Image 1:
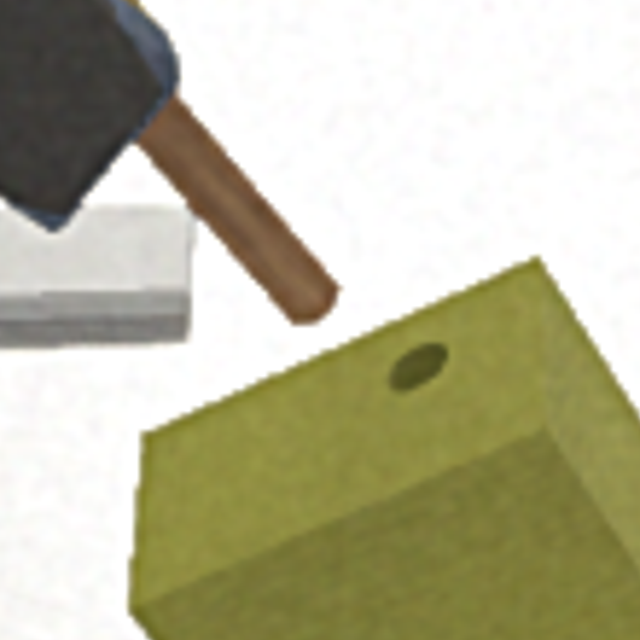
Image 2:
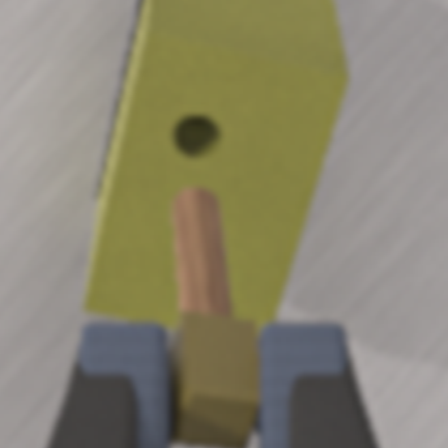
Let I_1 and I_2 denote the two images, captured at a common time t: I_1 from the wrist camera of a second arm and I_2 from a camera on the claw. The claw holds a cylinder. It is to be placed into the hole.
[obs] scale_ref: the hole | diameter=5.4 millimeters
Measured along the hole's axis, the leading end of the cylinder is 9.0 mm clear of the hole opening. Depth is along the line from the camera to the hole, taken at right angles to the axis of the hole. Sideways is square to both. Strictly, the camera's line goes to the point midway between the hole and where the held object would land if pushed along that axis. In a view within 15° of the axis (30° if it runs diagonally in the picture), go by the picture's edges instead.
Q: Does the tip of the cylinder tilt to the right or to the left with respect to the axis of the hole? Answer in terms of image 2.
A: Left
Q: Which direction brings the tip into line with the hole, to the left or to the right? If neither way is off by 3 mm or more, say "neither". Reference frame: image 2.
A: neither
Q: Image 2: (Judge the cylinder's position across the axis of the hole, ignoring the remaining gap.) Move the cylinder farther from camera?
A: No
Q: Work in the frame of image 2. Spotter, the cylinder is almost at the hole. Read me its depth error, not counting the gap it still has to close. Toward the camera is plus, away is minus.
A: -4 mm
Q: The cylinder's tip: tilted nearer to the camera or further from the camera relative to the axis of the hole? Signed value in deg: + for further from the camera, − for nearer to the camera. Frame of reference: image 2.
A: -5
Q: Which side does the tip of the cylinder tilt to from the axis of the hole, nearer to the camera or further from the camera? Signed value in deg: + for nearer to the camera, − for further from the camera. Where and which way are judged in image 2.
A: 5
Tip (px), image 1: (318, 307)
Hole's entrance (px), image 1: (417, 367)
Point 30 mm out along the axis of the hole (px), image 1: (216, 67)
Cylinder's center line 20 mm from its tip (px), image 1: (163, 127)
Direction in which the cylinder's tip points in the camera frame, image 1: [0.52, 0.55, 0.65]
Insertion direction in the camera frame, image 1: [0.47, 0.64, 0.61]
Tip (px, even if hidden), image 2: (196, 204)
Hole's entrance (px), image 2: (196, 136)
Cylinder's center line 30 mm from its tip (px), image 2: (213, 384)
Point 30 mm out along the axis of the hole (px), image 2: (191, 274)
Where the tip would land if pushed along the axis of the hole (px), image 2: (197, 166)
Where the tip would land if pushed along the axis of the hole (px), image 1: (376, 392)
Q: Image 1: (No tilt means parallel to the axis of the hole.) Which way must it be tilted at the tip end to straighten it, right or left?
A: left
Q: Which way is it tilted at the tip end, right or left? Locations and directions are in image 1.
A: right
